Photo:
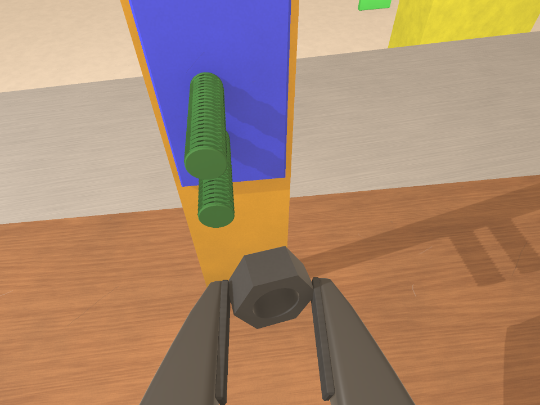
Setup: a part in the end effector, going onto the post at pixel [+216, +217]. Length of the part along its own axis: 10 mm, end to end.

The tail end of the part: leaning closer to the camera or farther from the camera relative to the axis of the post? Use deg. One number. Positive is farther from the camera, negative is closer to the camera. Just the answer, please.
-8
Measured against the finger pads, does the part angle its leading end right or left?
Left
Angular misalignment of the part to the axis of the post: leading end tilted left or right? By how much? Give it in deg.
Left, 9 degrees
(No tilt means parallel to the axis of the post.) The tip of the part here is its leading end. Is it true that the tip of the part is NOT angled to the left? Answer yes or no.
no
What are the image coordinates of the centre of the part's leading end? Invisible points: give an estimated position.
[265, 273]
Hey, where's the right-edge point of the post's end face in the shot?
[234, 215]
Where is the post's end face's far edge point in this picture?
[218, 228]
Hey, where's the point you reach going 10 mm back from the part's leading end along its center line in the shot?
[276, 303]
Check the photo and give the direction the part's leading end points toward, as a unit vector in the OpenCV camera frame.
[-0.28, -0.62, 0.74]
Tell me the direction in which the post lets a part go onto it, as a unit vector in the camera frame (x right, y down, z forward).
[-0.12, -0.73, 0.67]
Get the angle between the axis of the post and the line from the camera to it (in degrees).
49 degrees
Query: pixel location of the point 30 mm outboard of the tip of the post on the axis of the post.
[217, 305]
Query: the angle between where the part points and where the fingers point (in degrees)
18 degrees
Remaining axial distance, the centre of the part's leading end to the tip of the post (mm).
22.2 mm
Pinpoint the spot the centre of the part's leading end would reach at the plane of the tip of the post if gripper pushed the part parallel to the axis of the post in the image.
[258, 212]
